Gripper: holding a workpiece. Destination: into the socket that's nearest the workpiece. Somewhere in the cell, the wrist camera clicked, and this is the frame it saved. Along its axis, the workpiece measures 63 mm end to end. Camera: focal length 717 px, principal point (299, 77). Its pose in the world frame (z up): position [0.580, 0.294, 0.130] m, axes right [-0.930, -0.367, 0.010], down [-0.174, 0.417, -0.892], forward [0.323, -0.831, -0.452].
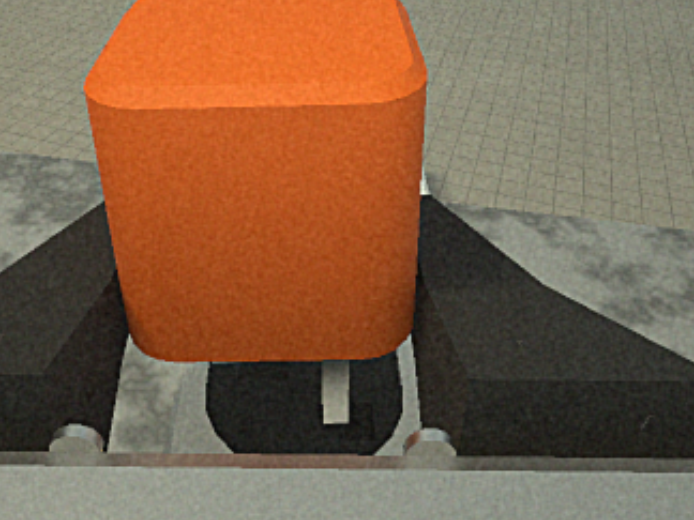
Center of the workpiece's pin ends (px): (278, 355)
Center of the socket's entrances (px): (304, 368)
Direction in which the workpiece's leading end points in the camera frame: [0.03, 0.89, 0.45]
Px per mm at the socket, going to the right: 5.4
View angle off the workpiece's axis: 42 degrees
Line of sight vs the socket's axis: 41 degrees
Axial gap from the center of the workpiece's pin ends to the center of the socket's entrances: 7.0 mm
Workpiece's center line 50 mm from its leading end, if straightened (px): (277, 109)
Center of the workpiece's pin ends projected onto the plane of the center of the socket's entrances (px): (279, 383)
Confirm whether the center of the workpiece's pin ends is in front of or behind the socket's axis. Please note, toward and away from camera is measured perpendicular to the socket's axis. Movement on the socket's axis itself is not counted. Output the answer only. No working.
In front
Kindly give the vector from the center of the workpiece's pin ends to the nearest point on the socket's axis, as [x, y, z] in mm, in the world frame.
[-3.0, -4.8, 0.0]
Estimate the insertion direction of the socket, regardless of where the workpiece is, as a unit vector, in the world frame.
[0.00, 0.00, -1.00]
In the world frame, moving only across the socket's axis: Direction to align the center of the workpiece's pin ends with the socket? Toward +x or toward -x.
-x
